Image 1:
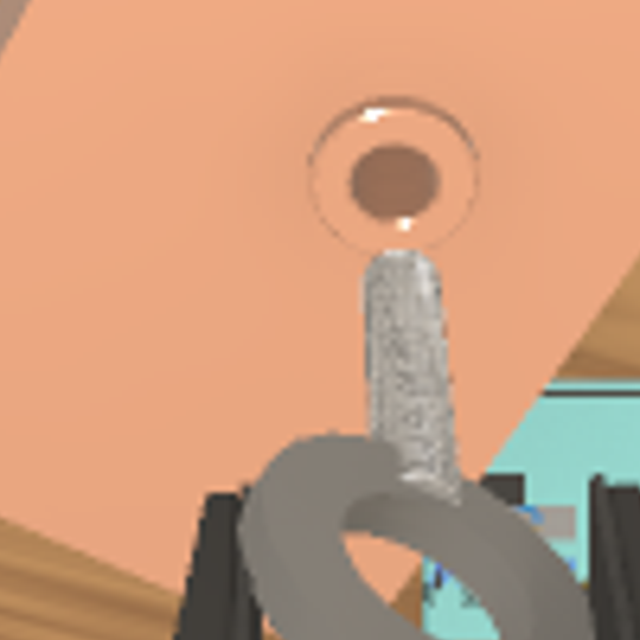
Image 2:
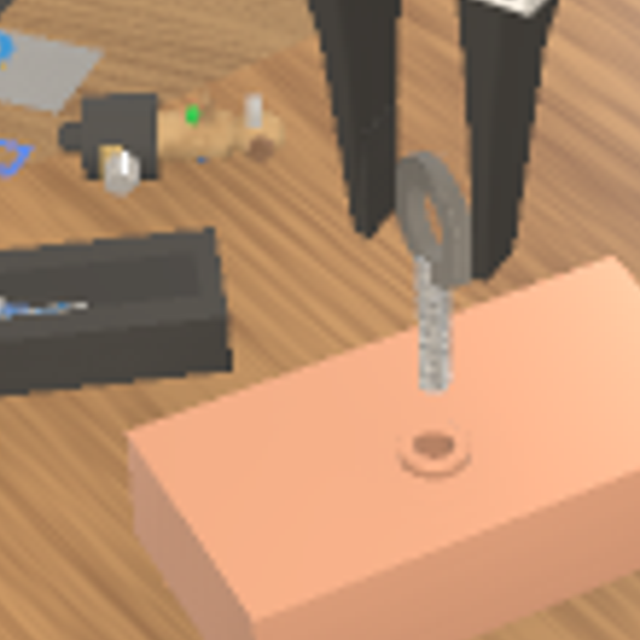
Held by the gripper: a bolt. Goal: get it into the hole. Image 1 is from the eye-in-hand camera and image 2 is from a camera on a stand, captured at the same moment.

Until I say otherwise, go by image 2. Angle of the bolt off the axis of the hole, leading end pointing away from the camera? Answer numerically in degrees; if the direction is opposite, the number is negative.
0
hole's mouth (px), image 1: (394, 185)
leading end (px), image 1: (400, 281)
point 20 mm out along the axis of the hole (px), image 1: (403, 315)
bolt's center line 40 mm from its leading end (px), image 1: (425, 614)
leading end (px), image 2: (433, 383)
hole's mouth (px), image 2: (434, 443)
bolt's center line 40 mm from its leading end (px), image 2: (433, 210)
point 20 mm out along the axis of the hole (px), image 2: (434, 362)
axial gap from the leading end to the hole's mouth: 1.49 cm
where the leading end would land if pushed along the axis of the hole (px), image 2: (434, 444)
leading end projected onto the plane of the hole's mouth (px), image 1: (394, 186)
